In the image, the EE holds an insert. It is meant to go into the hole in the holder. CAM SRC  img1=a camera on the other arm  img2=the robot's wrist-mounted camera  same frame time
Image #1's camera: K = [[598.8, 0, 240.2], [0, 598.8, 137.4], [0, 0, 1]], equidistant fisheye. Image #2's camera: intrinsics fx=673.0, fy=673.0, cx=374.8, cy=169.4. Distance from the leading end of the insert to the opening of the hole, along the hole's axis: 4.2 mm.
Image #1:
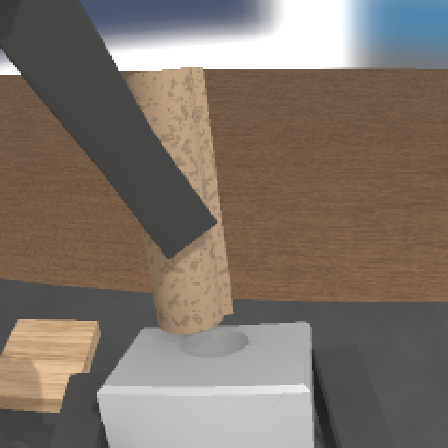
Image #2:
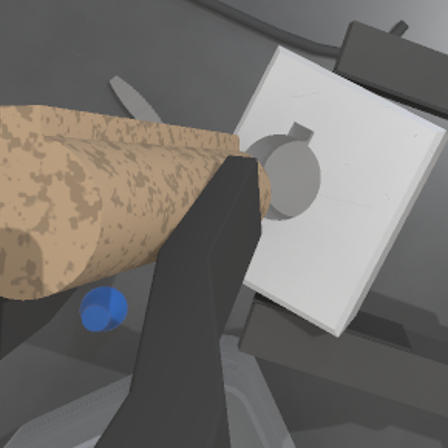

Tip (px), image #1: [190, 320]
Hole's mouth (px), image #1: [214, 343]
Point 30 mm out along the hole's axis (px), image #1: [203, 239]
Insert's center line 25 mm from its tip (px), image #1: [178, 238]
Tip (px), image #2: [228, 192]
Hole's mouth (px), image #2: [278, 177]
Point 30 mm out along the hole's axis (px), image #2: [233, 173]
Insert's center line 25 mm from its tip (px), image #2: [184, 197]
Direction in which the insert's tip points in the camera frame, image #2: [0.11, 0.00, 0.99]
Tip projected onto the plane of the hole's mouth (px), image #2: [235, 192]
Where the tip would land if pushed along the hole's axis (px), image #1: [192, 333]
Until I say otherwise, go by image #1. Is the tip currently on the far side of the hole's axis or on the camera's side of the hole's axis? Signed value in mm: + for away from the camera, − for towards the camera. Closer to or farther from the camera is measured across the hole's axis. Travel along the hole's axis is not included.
8.7
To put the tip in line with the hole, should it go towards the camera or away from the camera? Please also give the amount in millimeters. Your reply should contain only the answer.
Towards, 8.7 mm
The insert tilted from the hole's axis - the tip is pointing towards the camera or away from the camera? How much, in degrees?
Away, 1°
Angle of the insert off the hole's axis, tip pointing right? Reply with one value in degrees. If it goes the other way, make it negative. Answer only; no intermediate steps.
2
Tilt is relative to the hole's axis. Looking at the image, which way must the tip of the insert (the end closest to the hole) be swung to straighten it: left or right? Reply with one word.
left
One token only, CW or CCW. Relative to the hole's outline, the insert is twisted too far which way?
CCW
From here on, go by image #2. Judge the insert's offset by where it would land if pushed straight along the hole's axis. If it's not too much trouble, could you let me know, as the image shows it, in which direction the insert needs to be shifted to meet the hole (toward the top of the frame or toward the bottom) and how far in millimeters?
Toward the top of the frame, 3.9 mm
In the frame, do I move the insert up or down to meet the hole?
up
